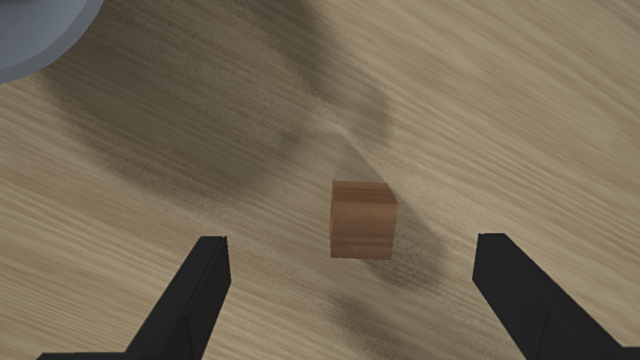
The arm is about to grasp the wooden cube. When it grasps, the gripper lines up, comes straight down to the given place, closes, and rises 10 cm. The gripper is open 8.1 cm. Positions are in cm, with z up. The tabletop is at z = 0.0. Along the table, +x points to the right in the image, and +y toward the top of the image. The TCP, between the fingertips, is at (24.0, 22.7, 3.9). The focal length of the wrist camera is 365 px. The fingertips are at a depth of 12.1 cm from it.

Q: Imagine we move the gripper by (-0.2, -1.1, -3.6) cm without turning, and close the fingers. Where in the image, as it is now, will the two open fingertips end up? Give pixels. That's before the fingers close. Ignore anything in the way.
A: (247, 237) and (434, 235)

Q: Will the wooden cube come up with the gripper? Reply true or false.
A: true

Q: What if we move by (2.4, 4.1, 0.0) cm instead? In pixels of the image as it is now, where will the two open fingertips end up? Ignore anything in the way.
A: (299, 138) and (574, 135)

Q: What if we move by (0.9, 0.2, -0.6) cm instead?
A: (259, 245) and (495, 243)

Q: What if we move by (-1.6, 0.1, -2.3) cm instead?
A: (200, 225) and (409, 223)
